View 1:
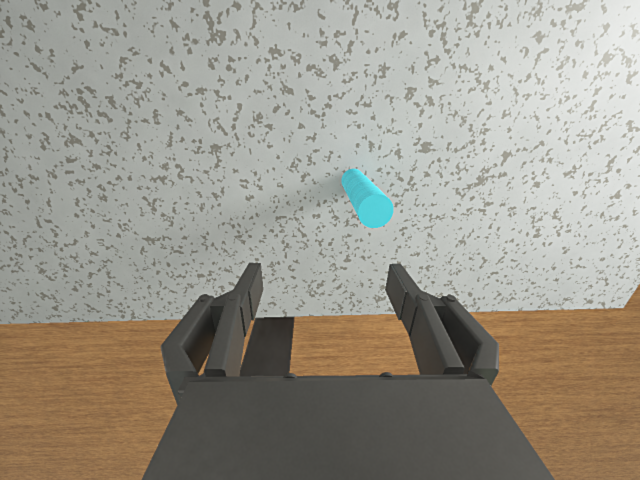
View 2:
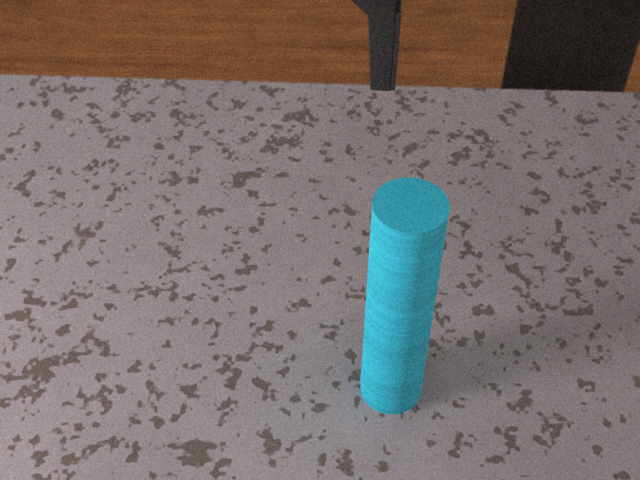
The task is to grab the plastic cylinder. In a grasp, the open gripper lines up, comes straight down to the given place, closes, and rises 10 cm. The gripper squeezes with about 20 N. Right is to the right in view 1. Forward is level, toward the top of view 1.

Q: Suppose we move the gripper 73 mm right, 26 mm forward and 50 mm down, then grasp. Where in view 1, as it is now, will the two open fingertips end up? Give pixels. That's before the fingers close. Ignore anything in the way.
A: (357, 215) and (458, 217)

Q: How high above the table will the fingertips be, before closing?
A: 86 mm

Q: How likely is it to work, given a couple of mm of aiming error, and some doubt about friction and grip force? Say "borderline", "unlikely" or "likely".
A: unlikely
